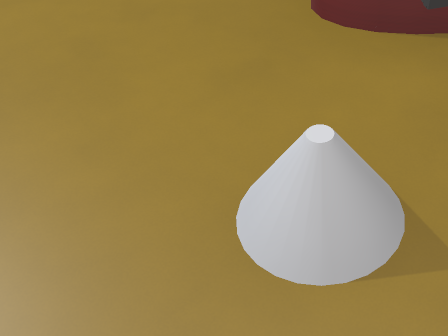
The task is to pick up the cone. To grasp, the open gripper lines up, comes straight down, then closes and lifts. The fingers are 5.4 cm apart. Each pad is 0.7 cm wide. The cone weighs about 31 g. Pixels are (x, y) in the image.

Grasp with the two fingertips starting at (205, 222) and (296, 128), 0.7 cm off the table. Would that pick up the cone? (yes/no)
no
